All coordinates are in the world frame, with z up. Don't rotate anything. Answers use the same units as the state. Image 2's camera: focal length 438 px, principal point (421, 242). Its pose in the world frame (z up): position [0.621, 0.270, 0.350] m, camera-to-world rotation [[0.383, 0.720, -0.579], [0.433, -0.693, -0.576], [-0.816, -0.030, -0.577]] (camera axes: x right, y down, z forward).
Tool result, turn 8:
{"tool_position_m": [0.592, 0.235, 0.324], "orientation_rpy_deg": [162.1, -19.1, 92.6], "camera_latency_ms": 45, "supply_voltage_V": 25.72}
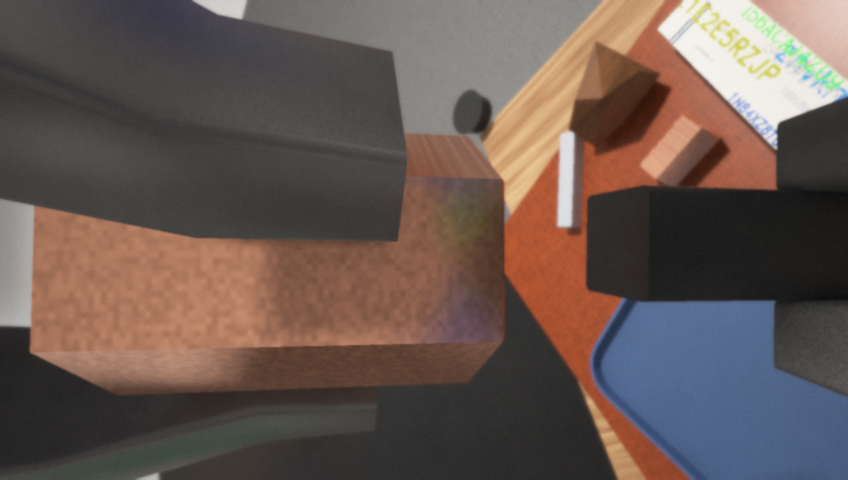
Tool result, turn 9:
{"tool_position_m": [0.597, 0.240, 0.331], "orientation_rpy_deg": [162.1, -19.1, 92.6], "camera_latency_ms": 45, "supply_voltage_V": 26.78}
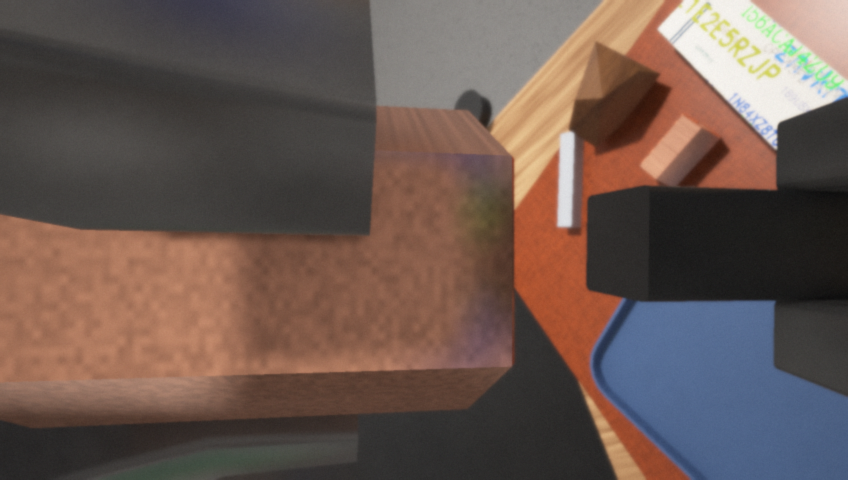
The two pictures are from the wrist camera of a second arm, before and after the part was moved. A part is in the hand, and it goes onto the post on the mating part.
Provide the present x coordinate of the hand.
0.597 m
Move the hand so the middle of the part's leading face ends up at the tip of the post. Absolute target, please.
[0.599, 0.245, 0.312]
